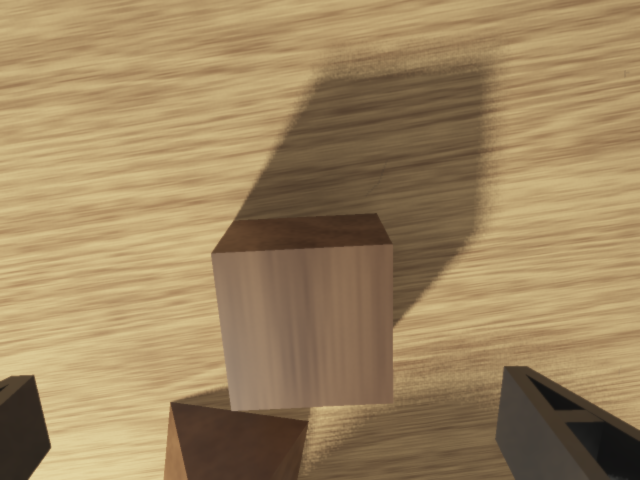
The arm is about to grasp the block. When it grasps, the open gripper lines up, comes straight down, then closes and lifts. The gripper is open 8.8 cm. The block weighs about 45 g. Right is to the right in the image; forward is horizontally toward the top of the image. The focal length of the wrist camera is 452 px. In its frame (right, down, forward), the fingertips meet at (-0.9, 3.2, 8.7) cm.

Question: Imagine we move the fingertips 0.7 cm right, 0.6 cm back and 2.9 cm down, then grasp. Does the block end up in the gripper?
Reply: No

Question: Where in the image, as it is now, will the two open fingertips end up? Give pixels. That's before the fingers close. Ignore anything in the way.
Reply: (141, 355) and (481, 349)

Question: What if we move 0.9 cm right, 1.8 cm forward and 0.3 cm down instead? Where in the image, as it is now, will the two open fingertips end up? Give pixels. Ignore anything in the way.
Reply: (80, 319) and (549, 310)

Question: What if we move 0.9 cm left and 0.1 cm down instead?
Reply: (0, 407) and (450, 399)

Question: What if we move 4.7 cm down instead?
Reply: (136, 305) and (437, 299)
